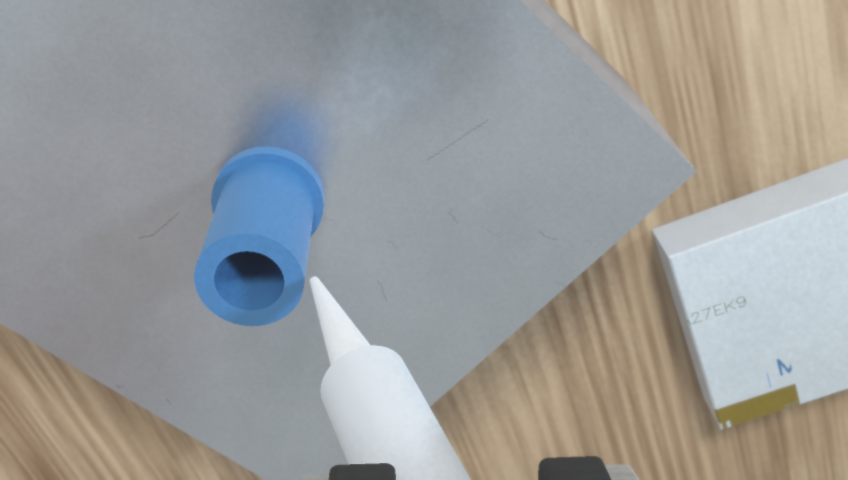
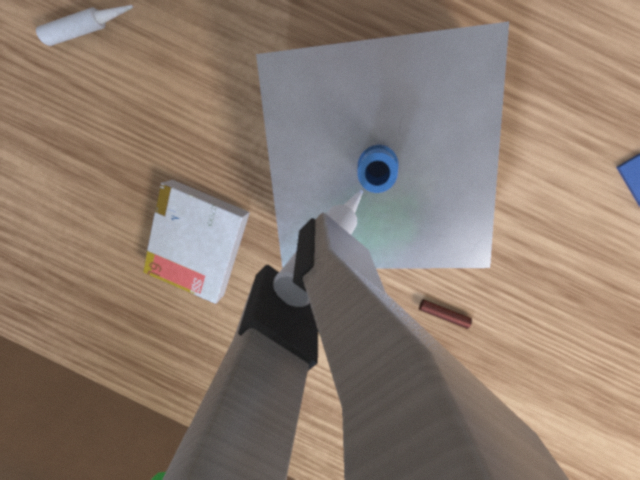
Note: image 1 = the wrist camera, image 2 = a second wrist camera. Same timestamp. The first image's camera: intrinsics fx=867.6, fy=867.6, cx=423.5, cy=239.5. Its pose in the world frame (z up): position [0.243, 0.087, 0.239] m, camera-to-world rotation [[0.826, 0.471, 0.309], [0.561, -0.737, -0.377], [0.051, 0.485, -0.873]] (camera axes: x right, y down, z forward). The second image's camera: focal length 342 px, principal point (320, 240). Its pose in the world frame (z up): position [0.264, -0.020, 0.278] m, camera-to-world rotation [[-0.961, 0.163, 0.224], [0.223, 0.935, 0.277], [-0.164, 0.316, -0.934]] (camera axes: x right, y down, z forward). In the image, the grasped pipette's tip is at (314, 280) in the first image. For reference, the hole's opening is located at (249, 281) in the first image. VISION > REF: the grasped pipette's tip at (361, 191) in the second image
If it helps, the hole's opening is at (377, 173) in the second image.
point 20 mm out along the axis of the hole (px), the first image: (234, 345)
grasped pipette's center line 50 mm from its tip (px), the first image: (403, 463)
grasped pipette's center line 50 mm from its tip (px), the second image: (327, 239)
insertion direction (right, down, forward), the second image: [0.16, -0.32, 0.93]
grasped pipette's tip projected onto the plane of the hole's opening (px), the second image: (361, 191)
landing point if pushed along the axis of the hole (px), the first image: (314, 276)
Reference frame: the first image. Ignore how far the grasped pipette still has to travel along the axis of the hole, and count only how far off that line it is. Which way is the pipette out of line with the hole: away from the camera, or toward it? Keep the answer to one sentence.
It is out of line toward the camera.
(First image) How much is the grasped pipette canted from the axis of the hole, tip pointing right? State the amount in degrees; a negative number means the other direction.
-17
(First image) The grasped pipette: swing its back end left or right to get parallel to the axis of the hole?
left
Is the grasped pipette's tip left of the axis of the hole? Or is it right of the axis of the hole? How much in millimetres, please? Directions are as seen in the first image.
right, 11.6 mm
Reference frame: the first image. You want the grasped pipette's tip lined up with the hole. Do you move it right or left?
left
